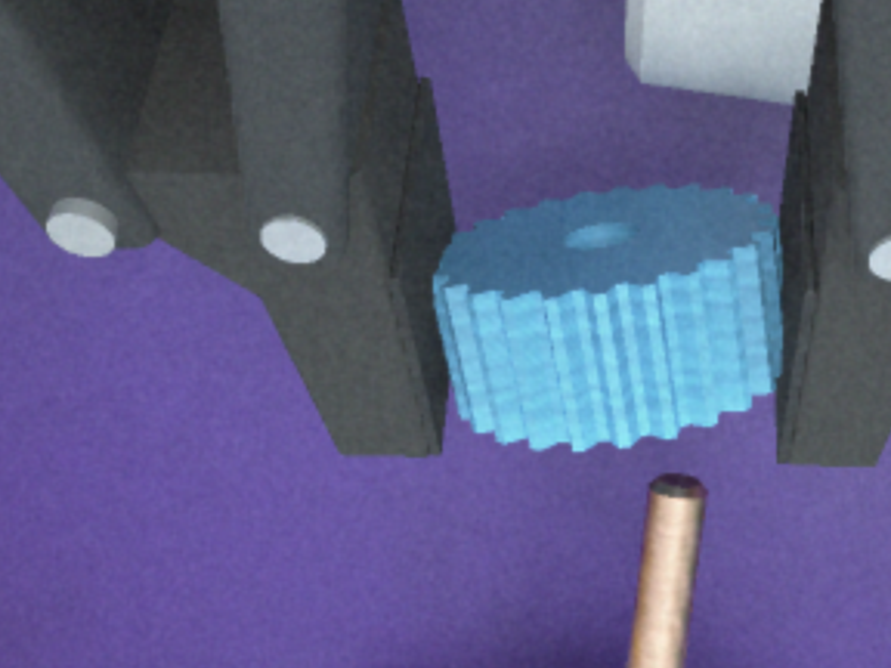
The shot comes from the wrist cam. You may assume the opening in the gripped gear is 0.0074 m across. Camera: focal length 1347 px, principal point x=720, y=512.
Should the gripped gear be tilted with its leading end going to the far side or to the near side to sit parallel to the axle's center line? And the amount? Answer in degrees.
Near side, 8°

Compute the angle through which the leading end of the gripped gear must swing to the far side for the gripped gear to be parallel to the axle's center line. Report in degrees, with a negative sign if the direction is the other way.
-8
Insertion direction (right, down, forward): [-0.13, 0.93, 0.35]
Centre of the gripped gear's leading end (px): x=624, y=374
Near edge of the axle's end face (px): x=678, y=487

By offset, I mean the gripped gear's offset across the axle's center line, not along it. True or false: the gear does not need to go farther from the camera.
False

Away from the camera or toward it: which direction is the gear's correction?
Away from the camera.
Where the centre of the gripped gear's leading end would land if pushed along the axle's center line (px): x=612, y=479
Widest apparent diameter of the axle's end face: 43 px
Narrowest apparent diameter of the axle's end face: 14 px
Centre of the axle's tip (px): x=679, y=480
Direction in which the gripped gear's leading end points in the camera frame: [0.12, 0.87, 0.48]
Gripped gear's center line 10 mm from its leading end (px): x=608, y=278

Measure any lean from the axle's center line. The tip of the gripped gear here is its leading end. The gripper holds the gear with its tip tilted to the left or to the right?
The tip is tilted to the right.

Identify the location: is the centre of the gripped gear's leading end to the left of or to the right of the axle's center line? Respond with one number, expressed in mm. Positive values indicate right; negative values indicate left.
-6.8

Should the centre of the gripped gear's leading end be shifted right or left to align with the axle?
Right
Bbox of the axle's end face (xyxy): [657, 473, 700, 488]
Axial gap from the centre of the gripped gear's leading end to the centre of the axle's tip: 11.1 mm
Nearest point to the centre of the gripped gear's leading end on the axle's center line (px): x=692, y=377
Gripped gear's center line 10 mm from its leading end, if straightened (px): x=634, y=274
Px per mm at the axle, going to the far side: 3.2
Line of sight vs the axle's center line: 71°
